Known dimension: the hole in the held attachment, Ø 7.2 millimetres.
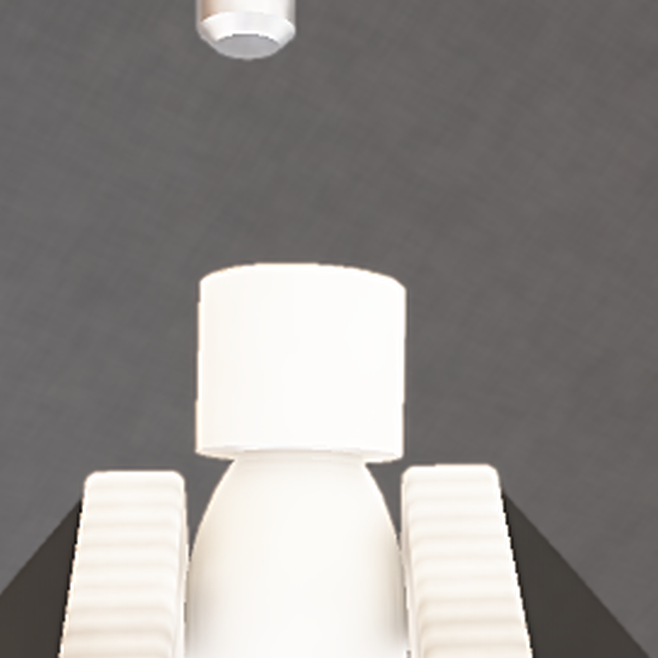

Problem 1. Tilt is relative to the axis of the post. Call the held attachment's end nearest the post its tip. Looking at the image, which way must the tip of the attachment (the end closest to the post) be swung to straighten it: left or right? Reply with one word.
left

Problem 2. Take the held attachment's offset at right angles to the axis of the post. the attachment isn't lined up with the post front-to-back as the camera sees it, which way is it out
back, away from the camera

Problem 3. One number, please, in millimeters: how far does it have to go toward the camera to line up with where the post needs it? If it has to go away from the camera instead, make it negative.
+2 mm

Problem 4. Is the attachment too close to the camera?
No.

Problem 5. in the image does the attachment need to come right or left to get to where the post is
left

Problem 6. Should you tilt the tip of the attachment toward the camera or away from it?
away

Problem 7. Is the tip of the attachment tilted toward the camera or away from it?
toward
